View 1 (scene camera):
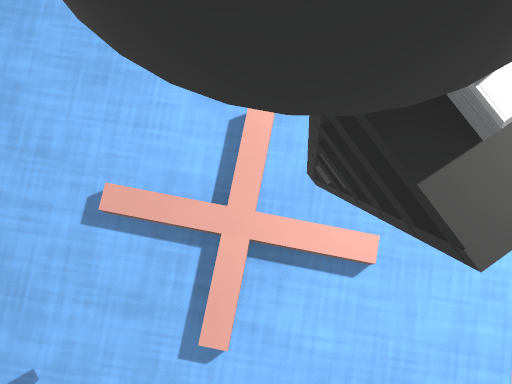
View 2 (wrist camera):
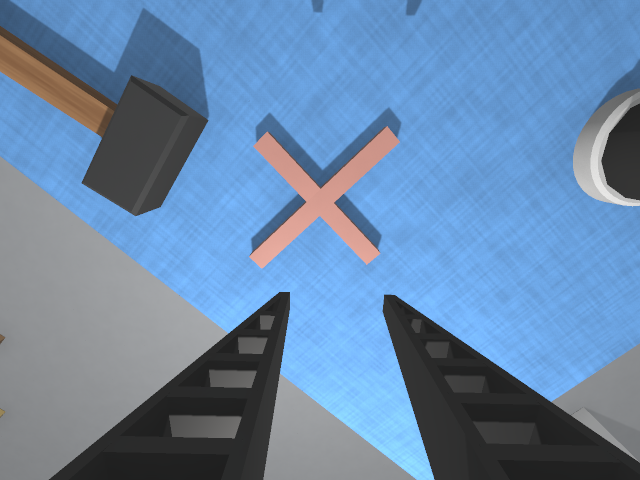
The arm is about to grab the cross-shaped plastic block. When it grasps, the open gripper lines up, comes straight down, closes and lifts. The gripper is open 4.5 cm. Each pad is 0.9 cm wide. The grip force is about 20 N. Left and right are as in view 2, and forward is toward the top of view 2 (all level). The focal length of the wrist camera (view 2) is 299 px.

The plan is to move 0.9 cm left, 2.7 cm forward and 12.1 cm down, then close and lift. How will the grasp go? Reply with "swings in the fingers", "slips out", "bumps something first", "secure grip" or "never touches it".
secure grip

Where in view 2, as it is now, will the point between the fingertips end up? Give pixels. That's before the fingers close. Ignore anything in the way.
[319, 202]

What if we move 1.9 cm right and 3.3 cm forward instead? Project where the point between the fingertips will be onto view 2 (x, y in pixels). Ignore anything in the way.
[381, 235]

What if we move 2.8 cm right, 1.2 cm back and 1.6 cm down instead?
[386, 307]

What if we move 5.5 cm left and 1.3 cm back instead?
[225, 325]

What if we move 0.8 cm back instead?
[336, 315]
